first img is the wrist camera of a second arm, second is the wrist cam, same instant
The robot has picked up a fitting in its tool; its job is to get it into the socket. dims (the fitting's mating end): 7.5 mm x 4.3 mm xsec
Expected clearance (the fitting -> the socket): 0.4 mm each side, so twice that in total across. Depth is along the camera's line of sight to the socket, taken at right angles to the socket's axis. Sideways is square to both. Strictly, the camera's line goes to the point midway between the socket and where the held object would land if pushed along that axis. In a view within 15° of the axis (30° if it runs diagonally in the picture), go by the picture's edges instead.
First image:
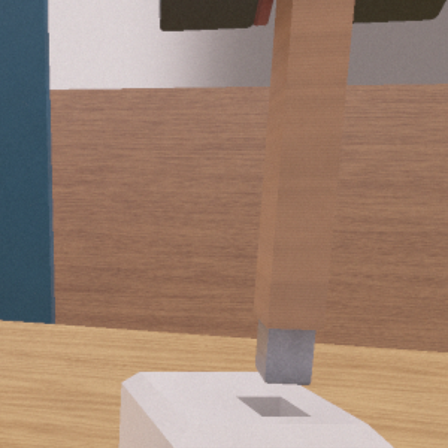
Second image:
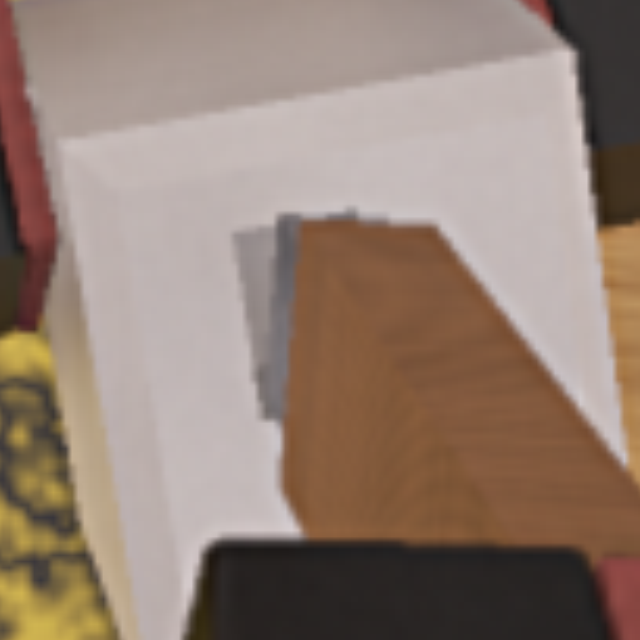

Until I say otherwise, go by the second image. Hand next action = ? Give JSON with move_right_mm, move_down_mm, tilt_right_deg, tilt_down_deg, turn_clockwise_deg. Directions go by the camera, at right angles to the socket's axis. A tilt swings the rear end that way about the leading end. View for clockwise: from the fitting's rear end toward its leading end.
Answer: {"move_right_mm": 0.3, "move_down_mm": 1.9, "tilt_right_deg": 0, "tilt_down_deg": 0, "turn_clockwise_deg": -13}
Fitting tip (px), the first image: (281, 376)
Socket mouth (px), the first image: (271, 406)
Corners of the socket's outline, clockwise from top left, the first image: (235, 396), (280, 396), (312, 416), (262, 416)
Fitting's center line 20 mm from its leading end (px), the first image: (297, 177)
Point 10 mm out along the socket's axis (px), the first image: (279, 312)
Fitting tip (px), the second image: (322, 303)
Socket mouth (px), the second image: (308, 316)
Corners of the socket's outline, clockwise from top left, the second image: (232, 232), (356, 209), (384, 400), (262, 421)
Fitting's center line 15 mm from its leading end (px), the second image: (415, 450)
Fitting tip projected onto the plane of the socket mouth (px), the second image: (303, 272)
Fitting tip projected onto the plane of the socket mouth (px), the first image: (278, 410)
